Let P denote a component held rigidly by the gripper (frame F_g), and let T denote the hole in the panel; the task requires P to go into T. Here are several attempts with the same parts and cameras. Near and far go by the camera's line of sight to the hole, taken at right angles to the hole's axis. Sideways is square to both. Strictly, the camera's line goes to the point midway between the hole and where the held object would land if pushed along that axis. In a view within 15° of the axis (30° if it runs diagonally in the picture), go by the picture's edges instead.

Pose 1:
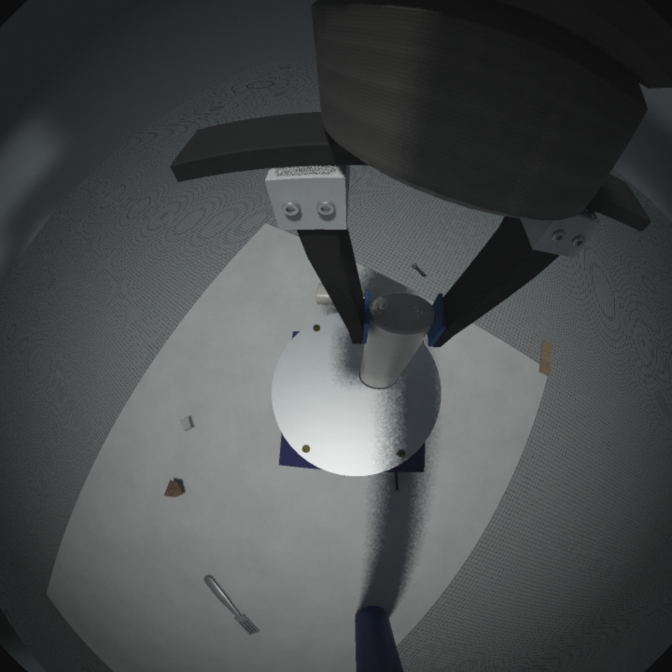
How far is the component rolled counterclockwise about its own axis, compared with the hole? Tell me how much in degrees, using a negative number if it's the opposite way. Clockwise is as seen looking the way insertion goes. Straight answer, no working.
0
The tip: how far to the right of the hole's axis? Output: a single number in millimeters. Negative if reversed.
0.0
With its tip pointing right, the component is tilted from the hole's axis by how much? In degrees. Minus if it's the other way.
0
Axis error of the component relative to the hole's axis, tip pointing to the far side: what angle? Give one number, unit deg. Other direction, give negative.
0
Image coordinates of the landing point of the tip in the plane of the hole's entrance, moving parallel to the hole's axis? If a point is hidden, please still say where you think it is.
(378, 375)
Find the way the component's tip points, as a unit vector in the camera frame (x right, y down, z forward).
[0.05, 0.38, 0.93]

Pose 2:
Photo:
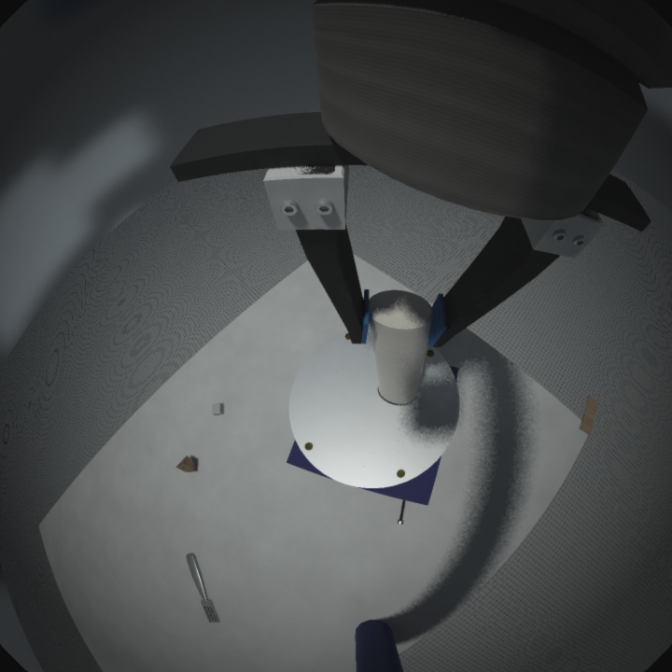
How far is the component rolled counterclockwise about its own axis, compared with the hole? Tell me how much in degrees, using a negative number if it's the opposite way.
0
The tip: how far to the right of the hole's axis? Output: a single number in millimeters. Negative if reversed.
0.0
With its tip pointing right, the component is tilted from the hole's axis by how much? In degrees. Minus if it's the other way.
0
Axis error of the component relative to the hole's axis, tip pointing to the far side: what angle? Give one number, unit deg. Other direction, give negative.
0
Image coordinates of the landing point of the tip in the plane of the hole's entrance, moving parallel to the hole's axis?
(397, 391)
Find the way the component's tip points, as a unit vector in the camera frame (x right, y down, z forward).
[0.18, 0.50, 0.85]

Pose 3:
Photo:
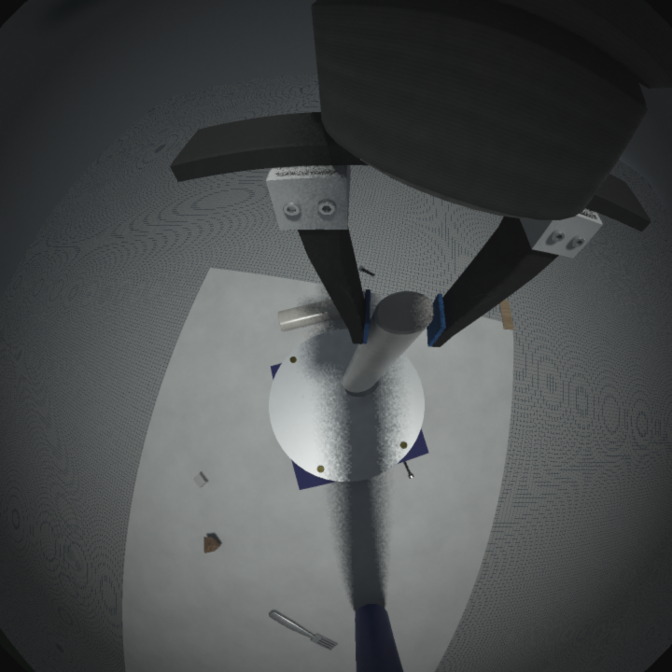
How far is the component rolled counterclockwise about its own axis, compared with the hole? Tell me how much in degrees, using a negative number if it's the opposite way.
+7
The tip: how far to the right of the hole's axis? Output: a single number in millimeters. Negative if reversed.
-2.9
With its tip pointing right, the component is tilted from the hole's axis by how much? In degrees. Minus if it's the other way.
-9
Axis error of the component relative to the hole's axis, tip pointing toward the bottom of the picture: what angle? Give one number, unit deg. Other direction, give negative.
+2
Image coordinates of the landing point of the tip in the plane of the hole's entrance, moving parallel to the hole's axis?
(358, 385)
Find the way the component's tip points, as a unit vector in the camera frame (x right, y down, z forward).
[-0.11, 0.40, 0.91]

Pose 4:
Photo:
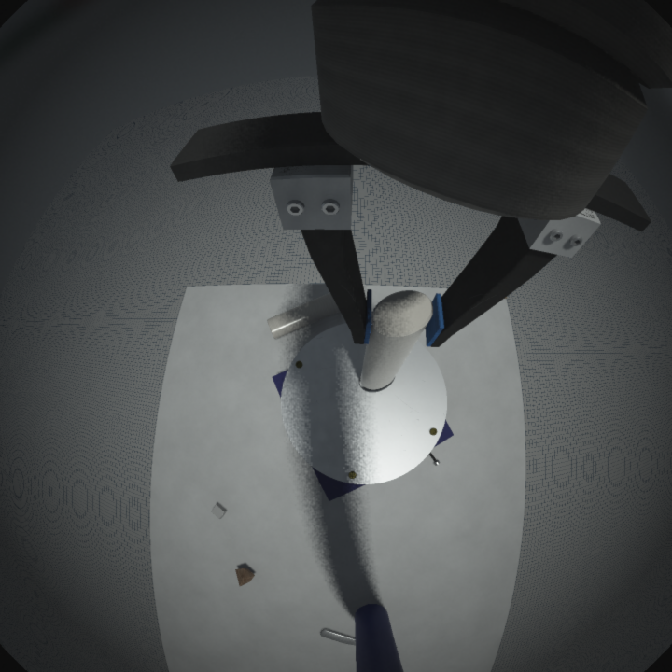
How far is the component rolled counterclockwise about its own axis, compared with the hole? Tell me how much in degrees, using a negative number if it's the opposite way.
0
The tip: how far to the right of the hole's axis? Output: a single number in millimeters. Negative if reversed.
+0.1
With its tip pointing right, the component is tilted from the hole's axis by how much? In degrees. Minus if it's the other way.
0
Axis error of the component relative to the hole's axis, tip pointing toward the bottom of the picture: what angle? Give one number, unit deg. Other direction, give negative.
0
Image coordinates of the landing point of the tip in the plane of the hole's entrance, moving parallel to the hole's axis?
(377, 377)
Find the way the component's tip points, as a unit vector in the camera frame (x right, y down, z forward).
[0.04, 0.38, 0.92]

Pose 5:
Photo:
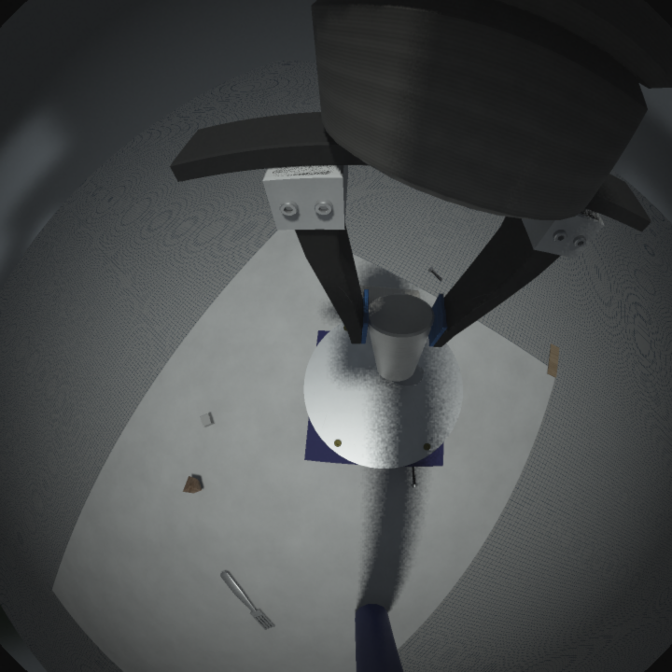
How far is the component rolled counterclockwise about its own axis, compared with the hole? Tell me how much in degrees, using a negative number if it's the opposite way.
-3
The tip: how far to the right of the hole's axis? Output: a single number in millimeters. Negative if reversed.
-12.2
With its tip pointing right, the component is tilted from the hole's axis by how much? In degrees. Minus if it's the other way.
+8
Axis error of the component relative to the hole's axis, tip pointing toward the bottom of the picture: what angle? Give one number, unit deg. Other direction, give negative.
-3
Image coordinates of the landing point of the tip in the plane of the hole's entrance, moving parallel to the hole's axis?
(393, 372)
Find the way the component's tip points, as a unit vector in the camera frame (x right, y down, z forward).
[0.18, 0.32, 0.93]

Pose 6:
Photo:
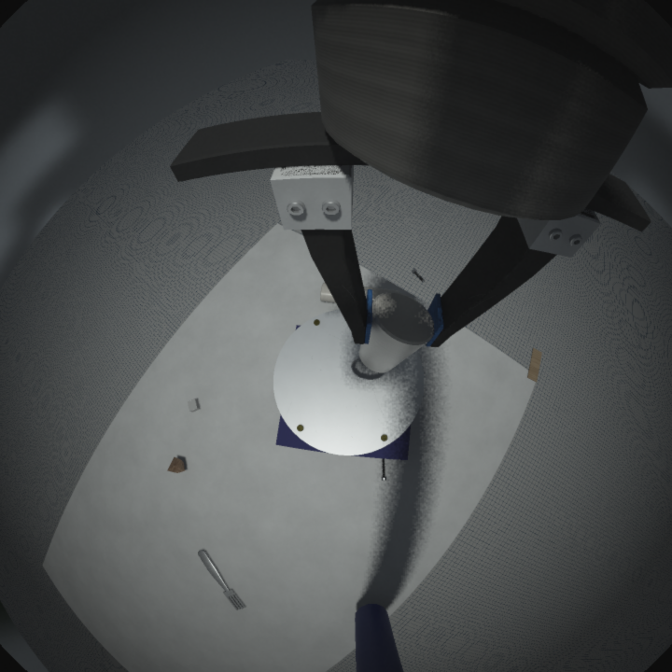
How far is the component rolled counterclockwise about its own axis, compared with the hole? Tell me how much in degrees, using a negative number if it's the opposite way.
-28
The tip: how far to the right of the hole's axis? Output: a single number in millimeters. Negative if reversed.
+4.2
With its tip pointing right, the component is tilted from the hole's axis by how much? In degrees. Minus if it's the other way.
-3
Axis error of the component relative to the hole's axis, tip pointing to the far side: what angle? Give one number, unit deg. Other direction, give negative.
+8
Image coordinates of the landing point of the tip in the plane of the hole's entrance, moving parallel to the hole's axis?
(373, 367)
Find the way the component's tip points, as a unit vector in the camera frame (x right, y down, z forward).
[0.03, 0.23, 0.97]

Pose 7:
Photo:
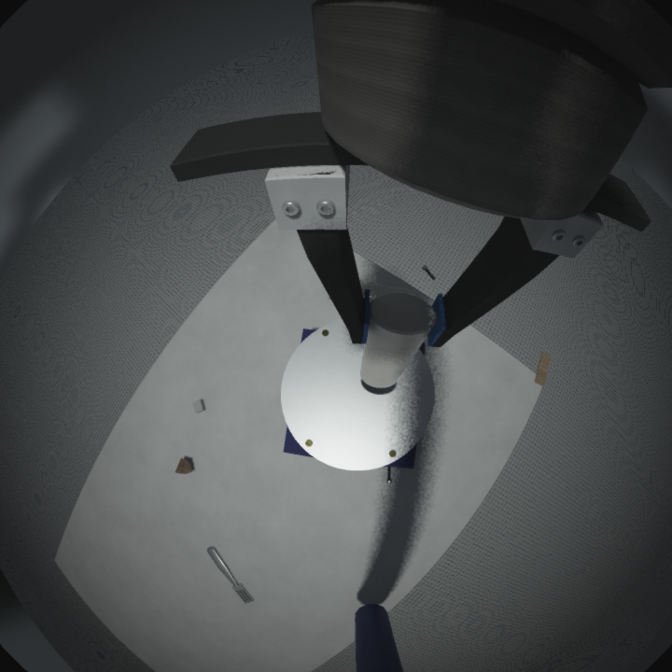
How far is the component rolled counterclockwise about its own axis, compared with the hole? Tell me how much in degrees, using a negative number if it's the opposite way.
-2
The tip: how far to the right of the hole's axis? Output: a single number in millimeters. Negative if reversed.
-2.6
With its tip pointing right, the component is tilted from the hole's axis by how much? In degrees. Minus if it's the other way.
0
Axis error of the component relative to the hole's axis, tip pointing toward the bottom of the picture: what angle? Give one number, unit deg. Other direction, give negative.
+5
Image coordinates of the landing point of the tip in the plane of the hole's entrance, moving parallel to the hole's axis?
(376, 379)
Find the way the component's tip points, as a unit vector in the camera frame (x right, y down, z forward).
[0.05, 0.38, 0.93]

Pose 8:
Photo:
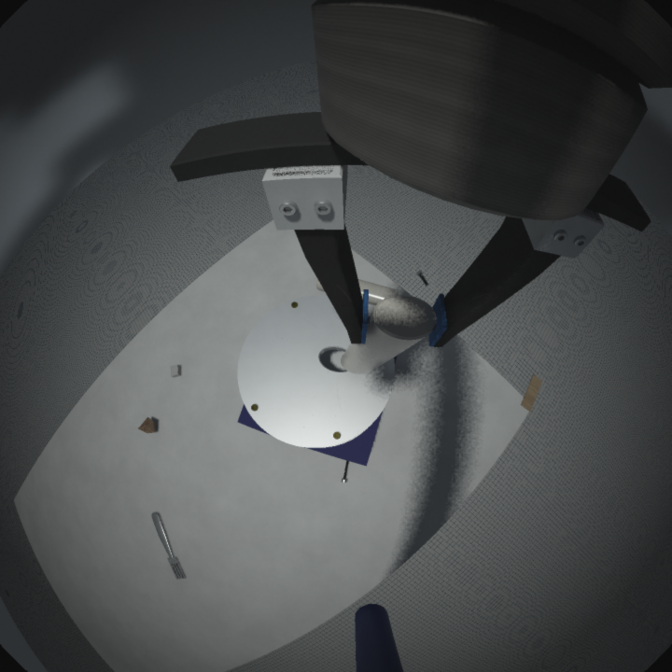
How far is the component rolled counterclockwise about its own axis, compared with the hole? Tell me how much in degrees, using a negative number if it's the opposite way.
+18
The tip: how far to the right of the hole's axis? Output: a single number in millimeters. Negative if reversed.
+20.3
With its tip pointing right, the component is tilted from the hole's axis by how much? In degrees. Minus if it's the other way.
-9
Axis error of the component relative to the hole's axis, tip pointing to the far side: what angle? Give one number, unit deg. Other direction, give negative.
+7
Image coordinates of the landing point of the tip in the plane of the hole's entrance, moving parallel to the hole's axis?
(358, 365)
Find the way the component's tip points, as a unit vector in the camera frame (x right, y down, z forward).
[-0.11, 0.26, 0.96]
